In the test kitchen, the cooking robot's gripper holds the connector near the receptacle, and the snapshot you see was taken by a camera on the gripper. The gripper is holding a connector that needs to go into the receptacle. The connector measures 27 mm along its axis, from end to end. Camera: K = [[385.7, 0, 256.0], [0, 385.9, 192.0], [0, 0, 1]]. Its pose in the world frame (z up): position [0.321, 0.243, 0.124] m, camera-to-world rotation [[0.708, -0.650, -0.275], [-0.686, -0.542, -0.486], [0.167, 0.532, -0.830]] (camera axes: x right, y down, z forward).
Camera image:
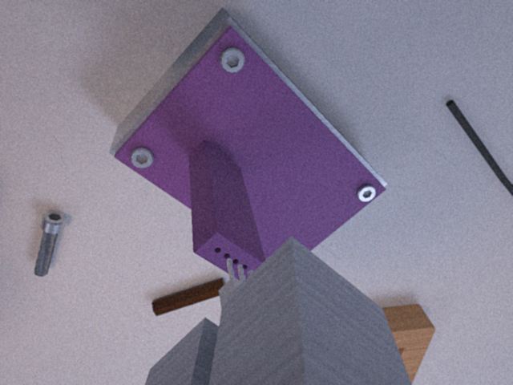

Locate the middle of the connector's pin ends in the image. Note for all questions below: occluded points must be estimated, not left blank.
[245, 269]
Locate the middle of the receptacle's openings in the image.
[231, 259]
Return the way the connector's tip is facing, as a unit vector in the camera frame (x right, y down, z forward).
[-0.18, -0.50, 0.85]
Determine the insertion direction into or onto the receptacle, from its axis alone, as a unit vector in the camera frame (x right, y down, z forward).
[-0.17, -0.53, 0.83]
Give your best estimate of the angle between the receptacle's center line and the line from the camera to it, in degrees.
43°
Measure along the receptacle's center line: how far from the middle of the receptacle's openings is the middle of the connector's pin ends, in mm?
8.0 mm
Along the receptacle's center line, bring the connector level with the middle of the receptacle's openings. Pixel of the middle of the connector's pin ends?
[239, 241]
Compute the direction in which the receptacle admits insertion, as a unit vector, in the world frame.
[0.00, 0.00, -1.00]
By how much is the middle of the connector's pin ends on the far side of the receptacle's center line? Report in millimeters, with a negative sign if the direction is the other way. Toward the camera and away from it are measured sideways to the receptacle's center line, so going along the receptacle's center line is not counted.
-4.2
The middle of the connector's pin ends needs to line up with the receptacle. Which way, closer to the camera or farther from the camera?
Farther
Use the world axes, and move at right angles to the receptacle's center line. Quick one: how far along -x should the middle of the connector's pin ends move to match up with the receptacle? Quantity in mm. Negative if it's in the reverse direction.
4.4
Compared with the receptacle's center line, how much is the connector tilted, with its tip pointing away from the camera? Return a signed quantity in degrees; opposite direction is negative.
2
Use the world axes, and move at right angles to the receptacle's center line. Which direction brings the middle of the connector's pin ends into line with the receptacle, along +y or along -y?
-y
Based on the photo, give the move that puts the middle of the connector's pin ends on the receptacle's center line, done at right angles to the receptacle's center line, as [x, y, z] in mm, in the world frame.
[-4.4, -2.0, 0.0]
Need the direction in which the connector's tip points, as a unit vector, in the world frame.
[-0.03, -0.02, -1.00]
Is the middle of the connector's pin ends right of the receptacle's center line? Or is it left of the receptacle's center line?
Right
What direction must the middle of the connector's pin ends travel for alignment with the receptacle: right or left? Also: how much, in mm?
Left, 2.3 mm
